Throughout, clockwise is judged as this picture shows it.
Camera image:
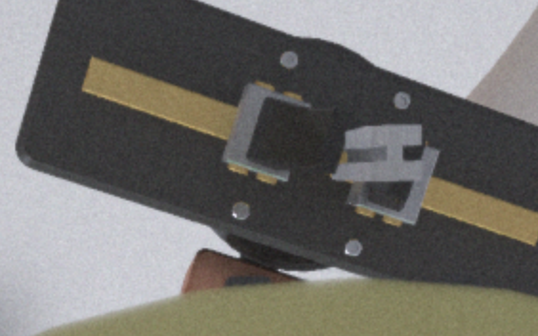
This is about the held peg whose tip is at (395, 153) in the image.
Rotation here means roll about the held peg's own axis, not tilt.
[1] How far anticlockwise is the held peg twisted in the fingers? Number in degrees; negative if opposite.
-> 20
